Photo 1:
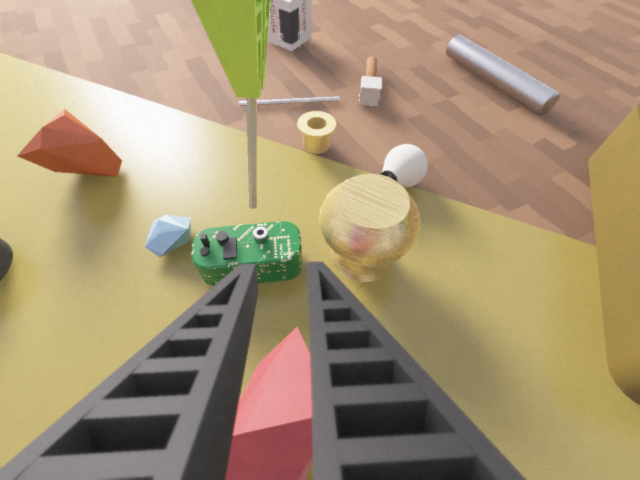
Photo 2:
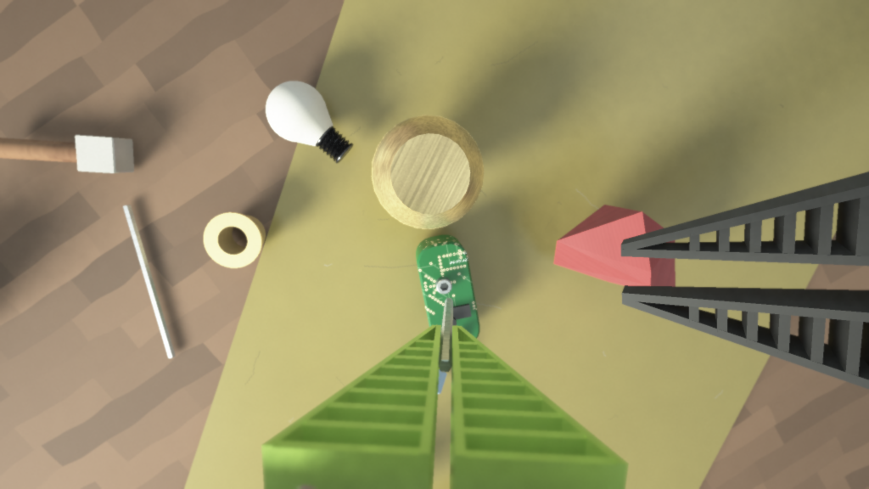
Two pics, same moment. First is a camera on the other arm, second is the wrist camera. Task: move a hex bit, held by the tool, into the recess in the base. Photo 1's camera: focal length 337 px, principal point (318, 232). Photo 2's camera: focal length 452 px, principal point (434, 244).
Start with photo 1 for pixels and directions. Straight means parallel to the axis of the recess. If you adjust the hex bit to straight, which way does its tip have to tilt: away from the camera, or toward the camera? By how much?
Away from the camera, 4 degrees

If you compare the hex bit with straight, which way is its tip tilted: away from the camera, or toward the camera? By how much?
Toward the camera, 4 degrees

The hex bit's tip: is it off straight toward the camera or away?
Toward, by 4°.

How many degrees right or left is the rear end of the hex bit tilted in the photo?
8° right.

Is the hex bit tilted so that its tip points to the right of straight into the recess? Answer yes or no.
no

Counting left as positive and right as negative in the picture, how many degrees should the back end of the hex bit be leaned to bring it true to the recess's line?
8°
